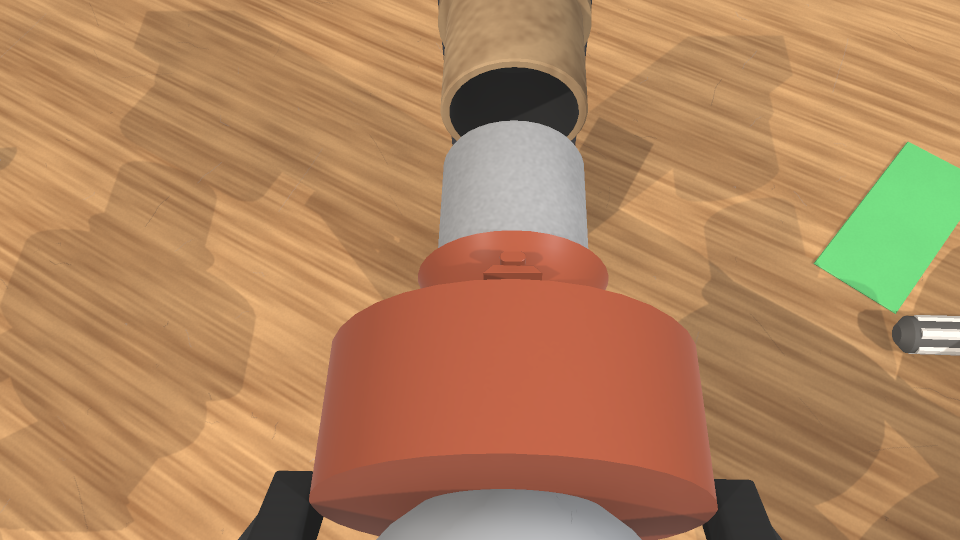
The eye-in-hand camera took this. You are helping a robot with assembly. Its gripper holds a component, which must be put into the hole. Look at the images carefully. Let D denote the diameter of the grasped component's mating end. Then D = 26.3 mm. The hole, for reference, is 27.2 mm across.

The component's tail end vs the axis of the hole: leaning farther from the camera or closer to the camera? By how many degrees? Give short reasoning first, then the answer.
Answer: Leading end at (513,165)
50 mm back along its center line: (511,420)
If it were straight, that would be at (511,420)
The difference has a component of 0.6 px closer to the camera
At about 2.14 px/mm, that's 0.6 / 2.14 = 0.3 mm
Its tail end leans asin(0.3 / 50) = 0° that way
Answer: 0°
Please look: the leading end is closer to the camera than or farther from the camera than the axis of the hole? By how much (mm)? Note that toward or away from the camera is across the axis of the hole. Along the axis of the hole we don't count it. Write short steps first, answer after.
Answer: Leading end at (513,165), hole at (513,114)
Gap along the axis ≈ 19.3 mm
Pushed straight in, it lands at (514,89)
Its miss has a component of 25.2 px closer to the camera
Scale that way ≈ 3.38 px/mm
Offset = 25.2 / 3.38 = 7.5 mm
Answer: 7.5 mm closer
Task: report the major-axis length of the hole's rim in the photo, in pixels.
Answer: 129
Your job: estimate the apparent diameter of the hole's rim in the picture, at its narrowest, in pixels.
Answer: 88
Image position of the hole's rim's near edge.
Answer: (514,67)
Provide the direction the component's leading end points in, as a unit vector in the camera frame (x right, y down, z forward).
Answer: [0.03, -0.86, 0.51]
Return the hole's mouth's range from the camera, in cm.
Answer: 16.2 cm
